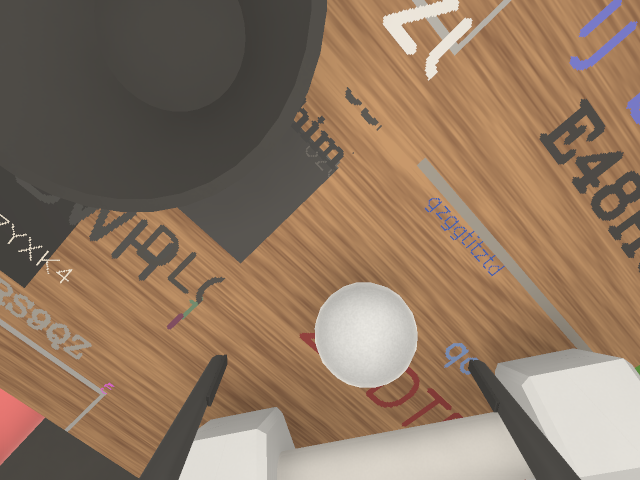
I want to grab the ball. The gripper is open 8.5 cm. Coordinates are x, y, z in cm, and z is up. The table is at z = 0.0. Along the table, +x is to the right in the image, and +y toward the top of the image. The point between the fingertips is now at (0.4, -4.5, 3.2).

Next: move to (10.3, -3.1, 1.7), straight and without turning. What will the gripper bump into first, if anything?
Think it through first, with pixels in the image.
Path of the gripper's tip: (348, 361) to (609, 307)
Height above the table: 3.2 cm to 1.7 cm
After 3.4 cm, a finger hits the ball at (321, 339).
Answer: The ball
